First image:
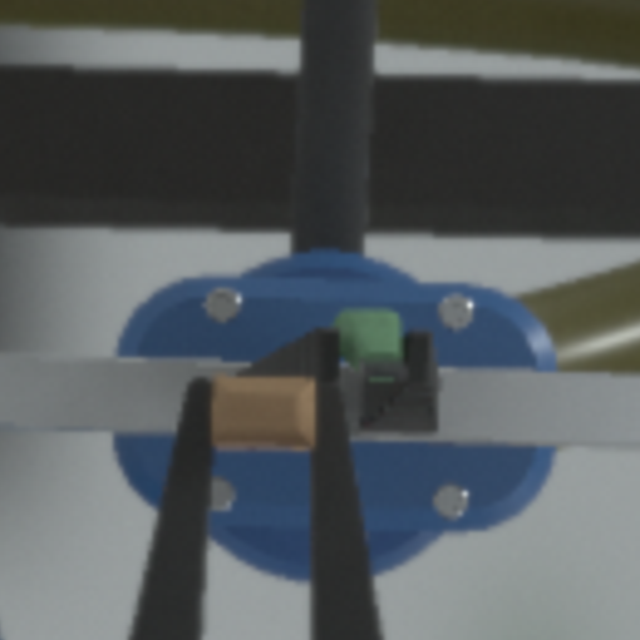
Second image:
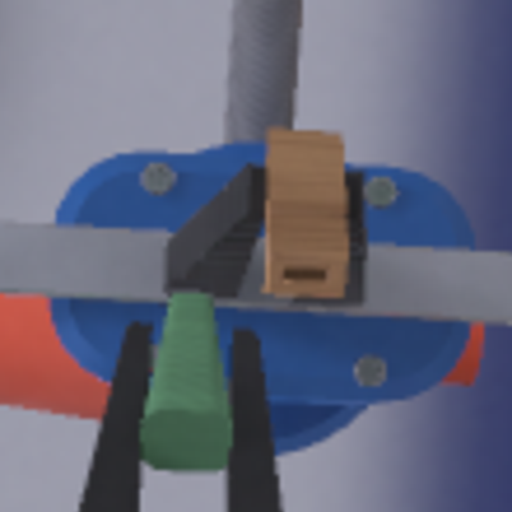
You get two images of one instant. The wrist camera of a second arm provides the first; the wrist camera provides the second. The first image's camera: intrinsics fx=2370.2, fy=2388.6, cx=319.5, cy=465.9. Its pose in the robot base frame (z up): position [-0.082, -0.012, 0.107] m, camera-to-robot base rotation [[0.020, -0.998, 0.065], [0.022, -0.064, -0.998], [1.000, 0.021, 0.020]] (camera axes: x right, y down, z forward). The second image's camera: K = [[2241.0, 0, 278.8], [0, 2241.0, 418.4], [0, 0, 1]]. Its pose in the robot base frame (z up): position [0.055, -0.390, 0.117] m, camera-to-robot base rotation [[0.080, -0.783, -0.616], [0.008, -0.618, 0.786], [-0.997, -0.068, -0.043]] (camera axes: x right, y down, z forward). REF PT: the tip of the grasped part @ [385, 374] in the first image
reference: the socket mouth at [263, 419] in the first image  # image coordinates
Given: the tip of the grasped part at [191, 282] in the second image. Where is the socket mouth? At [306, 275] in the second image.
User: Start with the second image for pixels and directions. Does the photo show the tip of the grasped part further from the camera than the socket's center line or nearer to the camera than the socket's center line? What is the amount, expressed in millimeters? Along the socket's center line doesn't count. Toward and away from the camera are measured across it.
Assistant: 5 mm nearer

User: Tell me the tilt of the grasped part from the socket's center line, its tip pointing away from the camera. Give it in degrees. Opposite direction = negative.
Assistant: 10

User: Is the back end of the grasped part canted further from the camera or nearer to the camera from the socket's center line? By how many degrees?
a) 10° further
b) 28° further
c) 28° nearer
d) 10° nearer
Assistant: d

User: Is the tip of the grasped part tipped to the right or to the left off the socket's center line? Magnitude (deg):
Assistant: 1° left

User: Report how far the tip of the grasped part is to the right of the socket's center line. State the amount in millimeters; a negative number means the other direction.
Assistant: -11

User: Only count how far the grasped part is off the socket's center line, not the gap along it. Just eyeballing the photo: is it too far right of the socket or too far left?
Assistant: It's too far left.
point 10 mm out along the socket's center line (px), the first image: [263, 422]
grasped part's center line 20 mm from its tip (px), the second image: [188, 372]
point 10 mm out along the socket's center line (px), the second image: [307, 332]
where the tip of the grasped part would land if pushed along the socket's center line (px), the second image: [195, 226]
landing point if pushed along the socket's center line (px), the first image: [391, 369]

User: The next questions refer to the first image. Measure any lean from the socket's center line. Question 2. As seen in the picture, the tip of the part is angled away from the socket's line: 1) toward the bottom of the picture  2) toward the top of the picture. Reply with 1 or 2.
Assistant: 1

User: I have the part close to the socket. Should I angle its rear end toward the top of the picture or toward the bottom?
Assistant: Bottom
